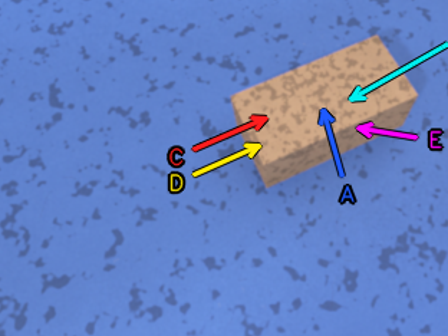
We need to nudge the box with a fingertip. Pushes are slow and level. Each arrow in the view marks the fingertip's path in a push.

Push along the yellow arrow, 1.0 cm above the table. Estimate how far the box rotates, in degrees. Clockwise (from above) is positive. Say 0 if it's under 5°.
0
